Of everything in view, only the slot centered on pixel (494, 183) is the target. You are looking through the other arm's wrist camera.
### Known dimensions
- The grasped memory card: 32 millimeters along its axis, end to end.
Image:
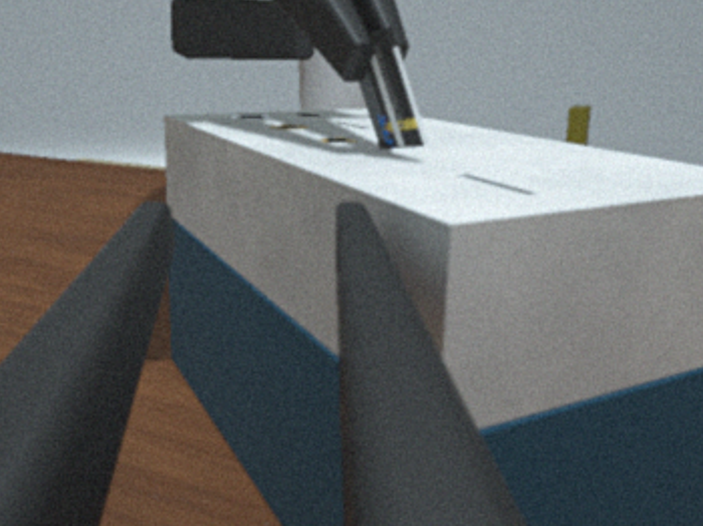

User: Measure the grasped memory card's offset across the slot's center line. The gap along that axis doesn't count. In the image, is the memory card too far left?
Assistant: Yes
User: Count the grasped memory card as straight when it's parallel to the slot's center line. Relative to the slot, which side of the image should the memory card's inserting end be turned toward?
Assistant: Left
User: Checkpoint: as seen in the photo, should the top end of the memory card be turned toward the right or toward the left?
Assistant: right
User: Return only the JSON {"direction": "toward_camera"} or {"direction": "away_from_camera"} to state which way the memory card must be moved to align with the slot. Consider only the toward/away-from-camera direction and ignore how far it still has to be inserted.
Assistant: {"direction": "toward_camera"}
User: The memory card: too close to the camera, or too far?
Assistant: Too far
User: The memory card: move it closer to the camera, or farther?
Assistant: Closer
